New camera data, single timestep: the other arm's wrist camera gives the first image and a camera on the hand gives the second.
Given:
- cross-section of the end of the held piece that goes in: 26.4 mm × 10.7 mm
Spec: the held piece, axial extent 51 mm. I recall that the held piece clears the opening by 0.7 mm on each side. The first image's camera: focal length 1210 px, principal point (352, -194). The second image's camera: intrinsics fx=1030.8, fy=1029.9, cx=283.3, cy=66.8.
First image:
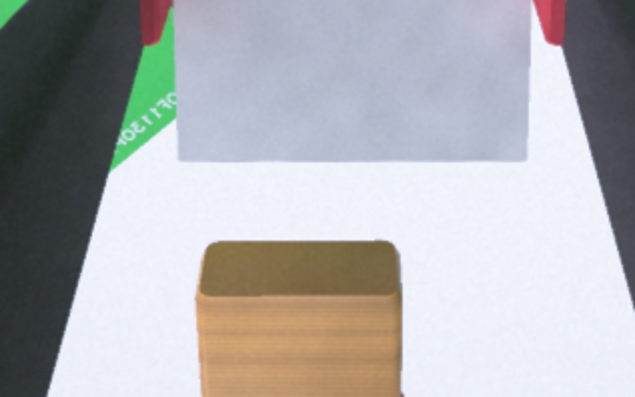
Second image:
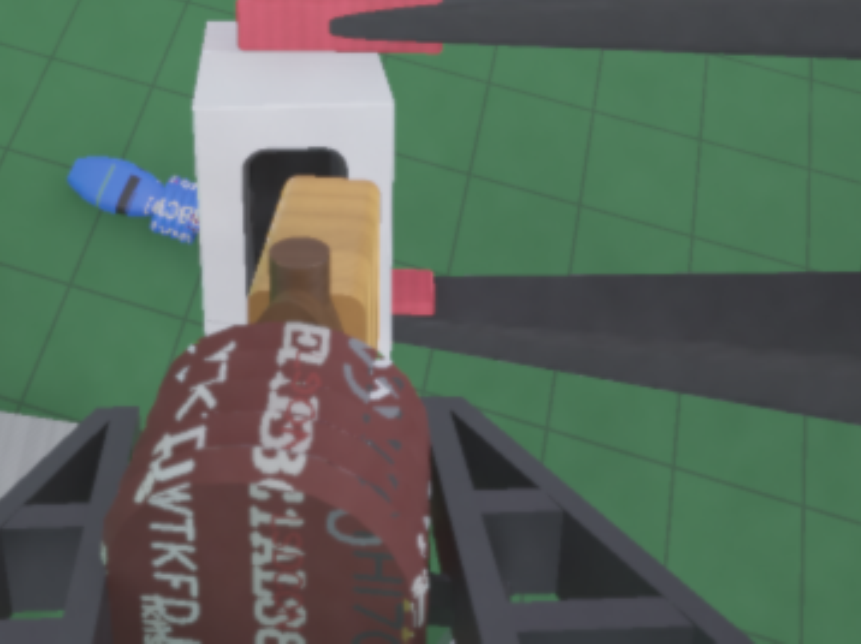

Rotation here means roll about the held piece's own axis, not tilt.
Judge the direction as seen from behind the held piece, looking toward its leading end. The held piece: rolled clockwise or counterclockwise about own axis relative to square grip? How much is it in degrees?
0.0 deg

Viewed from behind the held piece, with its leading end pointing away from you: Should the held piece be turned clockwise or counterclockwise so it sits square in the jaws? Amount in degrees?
0.0 deg
